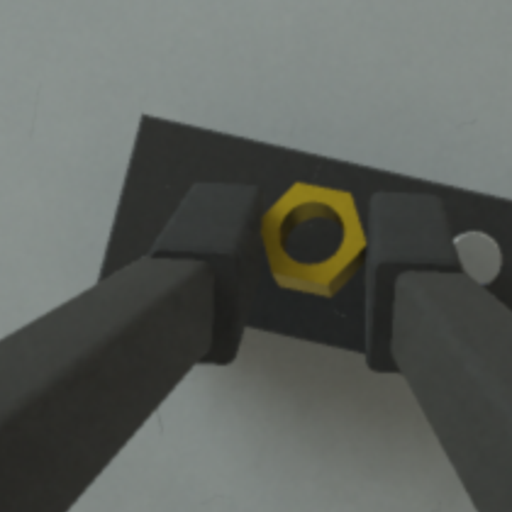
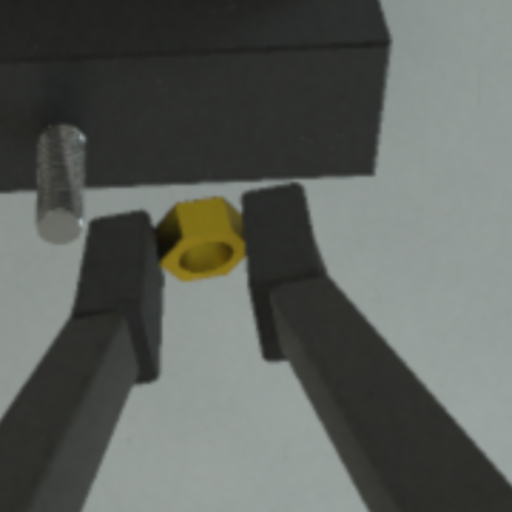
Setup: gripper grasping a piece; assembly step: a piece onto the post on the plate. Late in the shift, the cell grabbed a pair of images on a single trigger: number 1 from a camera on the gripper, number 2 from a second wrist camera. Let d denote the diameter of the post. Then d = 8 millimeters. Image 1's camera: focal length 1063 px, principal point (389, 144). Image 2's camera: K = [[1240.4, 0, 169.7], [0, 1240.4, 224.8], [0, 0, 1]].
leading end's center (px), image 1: (317, 247)
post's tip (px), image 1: (474, 259)
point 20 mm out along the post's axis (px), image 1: (494, 254)
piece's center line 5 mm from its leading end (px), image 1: (313, 236)
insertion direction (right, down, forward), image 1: [-0.04, 0.14, 0.99]
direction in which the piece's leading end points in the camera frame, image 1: [0.05, 0.37, 0.93]
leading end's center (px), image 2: (197, 221)
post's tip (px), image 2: (59, 228)
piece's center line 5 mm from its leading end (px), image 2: (203, 247)
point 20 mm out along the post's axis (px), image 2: (57, 321)
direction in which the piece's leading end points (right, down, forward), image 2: [-0.19, -0.82, 0.54]
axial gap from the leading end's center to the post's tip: 3.5 mm
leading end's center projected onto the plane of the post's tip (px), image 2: (196, 206)
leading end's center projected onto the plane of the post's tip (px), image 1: (318, 248)
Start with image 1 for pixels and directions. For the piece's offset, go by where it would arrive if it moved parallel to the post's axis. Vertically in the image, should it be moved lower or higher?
Lower
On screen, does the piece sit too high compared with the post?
Yes
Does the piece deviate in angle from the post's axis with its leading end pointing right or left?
right
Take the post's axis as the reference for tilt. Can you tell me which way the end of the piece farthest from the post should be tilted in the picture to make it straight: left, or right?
Right
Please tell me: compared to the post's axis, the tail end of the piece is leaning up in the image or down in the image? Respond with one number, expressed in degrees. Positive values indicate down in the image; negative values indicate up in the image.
-14
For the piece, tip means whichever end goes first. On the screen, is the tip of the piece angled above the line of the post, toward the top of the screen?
No
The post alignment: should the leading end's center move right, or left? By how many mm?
right, 22.2 mm
